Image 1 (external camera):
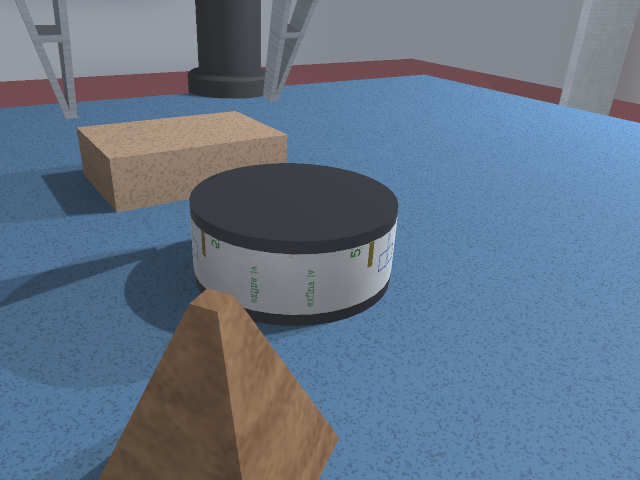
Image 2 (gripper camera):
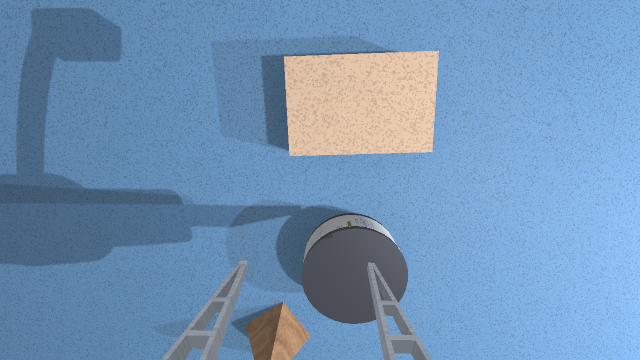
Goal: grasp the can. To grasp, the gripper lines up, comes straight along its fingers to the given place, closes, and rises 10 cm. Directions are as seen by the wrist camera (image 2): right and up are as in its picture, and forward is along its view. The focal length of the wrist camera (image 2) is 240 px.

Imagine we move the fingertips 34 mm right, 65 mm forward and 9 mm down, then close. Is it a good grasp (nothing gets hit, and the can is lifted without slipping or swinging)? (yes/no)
no

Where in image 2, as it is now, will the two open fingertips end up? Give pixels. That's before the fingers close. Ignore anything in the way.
(306, 249) and (391, 250)

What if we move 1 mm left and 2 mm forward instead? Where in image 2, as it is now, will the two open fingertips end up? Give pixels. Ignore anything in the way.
(247, 263) and (366, 265)

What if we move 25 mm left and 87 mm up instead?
(207, 129) and (327, 130)
